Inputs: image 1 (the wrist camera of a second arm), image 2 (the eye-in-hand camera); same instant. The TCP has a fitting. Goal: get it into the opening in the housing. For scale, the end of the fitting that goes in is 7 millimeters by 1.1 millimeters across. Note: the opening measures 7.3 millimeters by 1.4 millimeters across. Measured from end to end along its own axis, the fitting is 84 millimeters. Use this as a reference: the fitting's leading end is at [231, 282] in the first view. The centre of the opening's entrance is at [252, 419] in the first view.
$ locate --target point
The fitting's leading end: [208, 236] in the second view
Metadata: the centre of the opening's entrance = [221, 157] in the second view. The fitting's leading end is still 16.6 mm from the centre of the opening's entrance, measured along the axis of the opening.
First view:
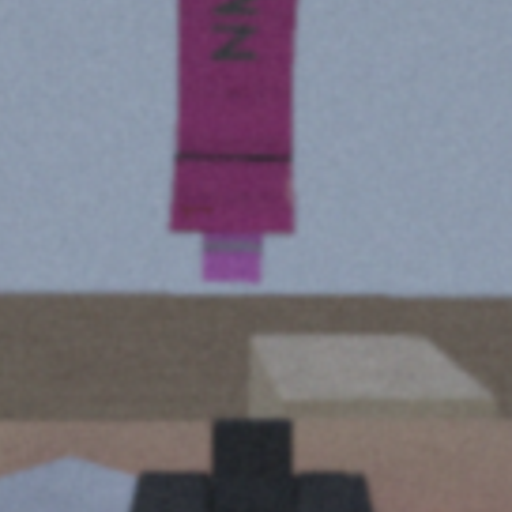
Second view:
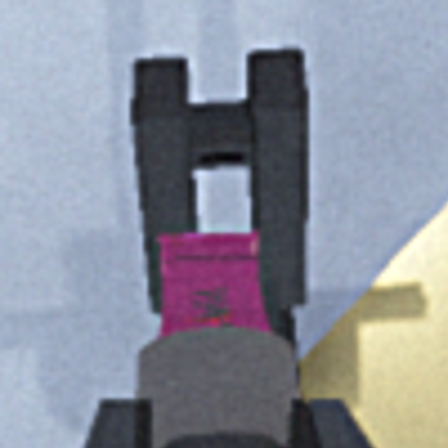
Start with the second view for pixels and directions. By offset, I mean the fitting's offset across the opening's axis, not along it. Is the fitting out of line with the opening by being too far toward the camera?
No
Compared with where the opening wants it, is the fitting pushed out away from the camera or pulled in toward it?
Pushed out
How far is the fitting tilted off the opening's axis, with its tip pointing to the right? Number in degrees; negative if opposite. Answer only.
-1
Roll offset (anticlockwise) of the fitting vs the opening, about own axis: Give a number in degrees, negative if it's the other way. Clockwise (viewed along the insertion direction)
-1
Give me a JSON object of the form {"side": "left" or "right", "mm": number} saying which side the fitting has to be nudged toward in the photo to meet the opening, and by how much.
{"side": "right", "mm": 2.4}
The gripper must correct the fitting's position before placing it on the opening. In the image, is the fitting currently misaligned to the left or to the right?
To the left
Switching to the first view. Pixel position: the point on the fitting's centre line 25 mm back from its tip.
[236, 59]
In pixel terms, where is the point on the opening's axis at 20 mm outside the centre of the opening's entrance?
[253, 255]
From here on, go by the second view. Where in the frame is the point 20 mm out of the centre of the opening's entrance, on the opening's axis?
[223, 203]
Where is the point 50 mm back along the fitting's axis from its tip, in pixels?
[217, 399]
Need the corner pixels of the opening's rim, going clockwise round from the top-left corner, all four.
[198, 154], [244, 151], [244, 160], [199, 162]
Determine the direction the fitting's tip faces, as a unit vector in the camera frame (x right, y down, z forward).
[0.03, -0.56, 0.83]
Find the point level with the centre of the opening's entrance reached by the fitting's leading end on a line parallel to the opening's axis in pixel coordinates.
[207, 196]
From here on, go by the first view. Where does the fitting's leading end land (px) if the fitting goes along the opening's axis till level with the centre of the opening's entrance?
[230, 425]
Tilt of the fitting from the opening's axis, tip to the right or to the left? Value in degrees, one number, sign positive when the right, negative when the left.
-1
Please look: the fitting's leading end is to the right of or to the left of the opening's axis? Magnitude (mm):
left, 2.6 mm
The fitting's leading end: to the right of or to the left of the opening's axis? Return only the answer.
left
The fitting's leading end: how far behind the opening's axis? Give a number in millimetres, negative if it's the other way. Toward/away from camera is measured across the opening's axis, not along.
-6.4
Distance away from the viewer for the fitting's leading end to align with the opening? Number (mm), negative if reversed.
6.4
